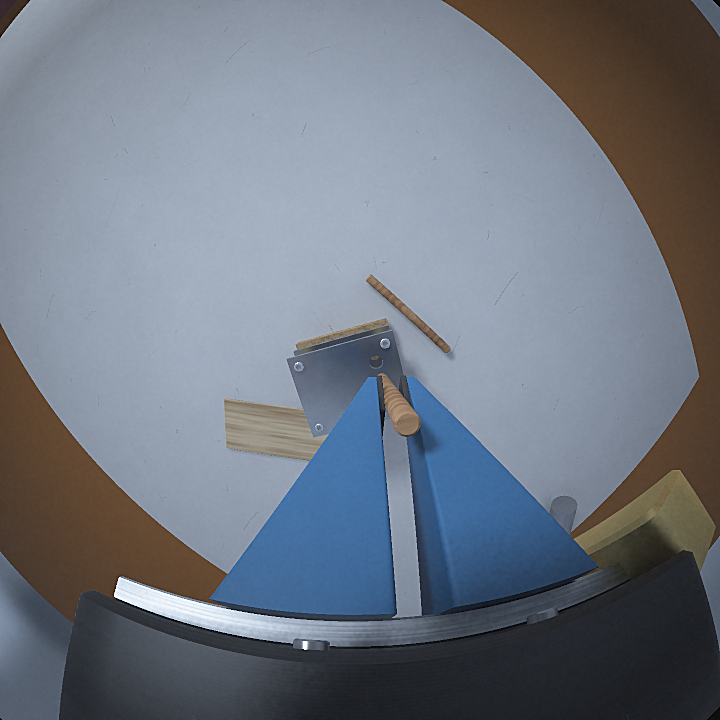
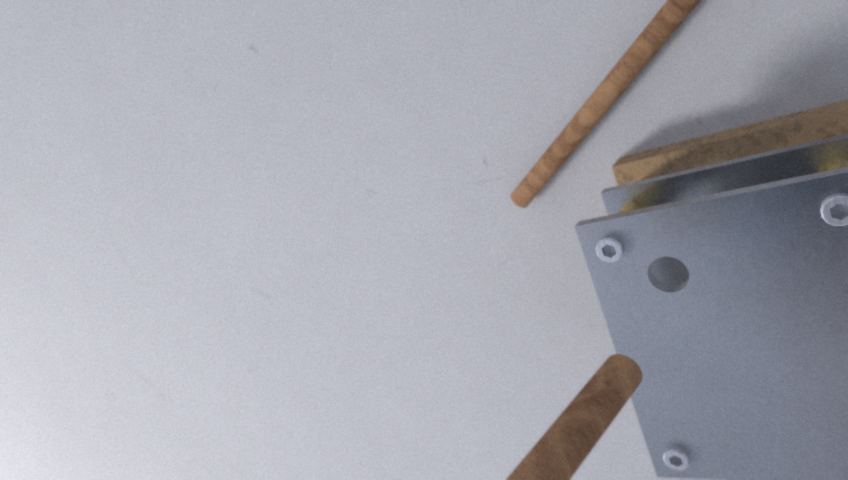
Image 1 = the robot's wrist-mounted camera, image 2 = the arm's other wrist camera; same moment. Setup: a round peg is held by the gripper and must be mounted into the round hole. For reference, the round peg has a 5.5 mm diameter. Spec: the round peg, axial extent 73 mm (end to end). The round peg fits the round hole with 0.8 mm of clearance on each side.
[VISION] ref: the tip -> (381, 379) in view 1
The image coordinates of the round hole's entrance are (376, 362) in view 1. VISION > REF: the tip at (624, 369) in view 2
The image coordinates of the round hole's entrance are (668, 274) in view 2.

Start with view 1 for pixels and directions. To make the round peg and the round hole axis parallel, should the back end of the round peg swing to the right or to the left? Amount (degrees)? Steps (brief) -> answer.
Tip at (381, 379)
50 mm back along its center line: (395, 402)
If it were straight, that would be at (397, 433)
The difference has a component of 3.1 px to the left
At about 3.63 px/mm, that's 3.1 / 3.63 = 0.9 mm
Its back end leans asin(0.9 / 50) = 1° that way, so its tip points to the right
Final answer: 1 degree right

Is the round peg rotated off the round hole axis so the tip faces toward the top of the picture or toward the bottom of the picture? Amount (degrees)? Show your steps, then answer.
Tip at (381, 379)
50 mm back along its center line: (395, 402)
If it were straight, that would be at (397, 433)
The difference has a component of 29.9 px toward the top of the picture
At about 3.33 px/mm, that's 29.9 / 3.33 = 9.0 mm
Its back end leans asin(9.0 / 50) = 10° that way, so its tip points toward the bottom of the picture
Final answer: 10 degrees down

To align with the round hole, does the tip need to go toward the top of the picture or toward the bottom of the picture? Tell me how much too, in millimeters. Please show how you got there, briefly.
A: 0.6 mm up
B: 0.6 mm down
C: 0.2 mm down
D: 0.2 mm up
Tip at (381, 379), round hole at (376, 362)
Gap along the axis ≈ 32.4 mm
Pushed straight in, it lands at (376, 361)
Its miss has a component of 1.1 px toward the top of the picture
Scale that way ≈ 1.85 px/mm
Offset = 1.1 / 1.85 = 0.6 mm
Final answer: B
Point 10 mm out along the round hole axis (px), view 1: (377, 367)
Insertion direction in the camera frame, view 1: [0.00, -0.23, 0.97]
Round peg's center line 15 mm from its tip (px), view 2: (577, 430)
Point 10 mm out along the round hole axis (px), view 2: (658, 299)
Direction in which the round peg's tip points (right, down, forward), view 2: [0.62, -0.38, 0.69]
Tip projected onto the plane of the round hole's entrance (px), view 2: (664, 273)
